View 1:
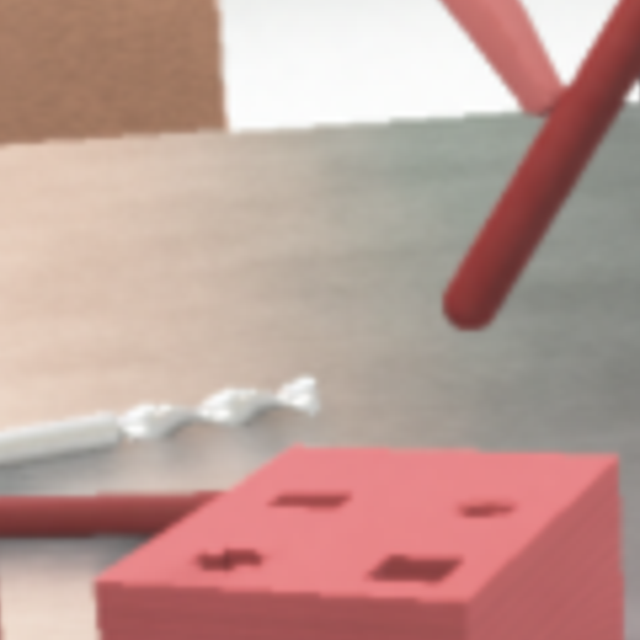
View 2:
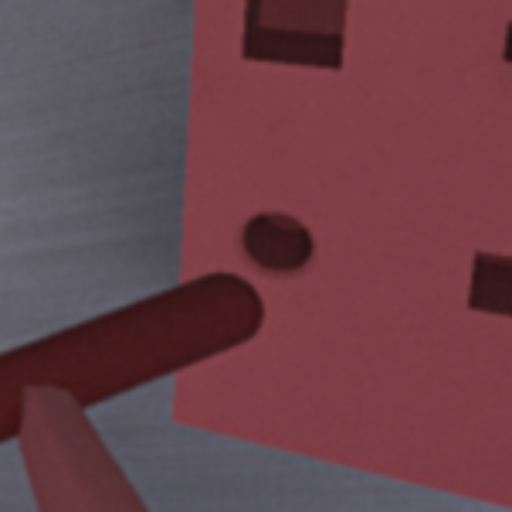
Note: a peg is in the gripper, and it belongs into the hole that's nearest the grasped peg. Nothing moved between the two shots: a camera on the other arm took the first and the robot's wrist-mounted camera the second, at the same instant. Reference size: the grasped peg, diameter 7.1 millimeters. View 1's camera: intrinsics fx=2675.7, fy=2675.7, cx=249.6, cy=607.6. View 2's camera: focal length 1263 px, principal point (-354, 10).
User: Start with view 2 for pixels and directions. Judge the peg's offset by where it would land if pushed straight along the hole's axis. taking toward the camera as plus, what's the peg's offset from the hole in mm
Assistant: +5.8 mm
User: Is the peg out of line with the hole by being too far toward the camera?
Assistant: Yes
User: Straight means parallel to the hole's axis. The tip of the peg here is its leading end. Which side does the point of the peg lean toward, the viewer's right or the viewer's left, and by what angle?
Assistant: The viewer's right, 32°
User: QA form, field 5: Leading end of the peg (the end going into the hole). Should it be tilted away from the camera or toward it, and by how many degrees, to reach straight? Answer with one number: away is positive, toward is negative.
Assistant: 10°
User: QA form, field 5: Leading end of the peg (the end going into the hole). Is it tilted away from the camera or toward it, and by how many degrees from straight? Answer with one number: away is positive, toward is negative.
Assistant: -10°
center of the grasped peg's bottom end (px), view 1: (456, 326)
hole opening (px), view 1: (485, 507)
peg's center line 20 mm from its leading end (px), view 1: (539, 188)
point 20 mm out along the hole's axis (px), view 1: (477, 353)
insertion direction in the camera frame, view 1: [0.07, 0.95, 0.30]
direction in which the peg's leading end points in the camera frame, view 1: [-0.46, 0.77, 0.43]
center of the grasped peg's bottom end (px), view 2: (250, 298)
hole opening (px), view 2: (276, 245)
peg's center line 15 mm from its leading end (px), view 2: (132, 345)
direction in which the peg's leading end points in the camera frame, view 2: [0.91, -0.21, 0.36]
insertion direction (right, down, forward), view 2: [0.54, -0.28, 0.80]
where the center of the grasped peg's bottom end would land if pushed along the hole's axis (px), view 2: (284, 199)
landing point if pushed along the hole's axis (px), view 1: (466, 519)
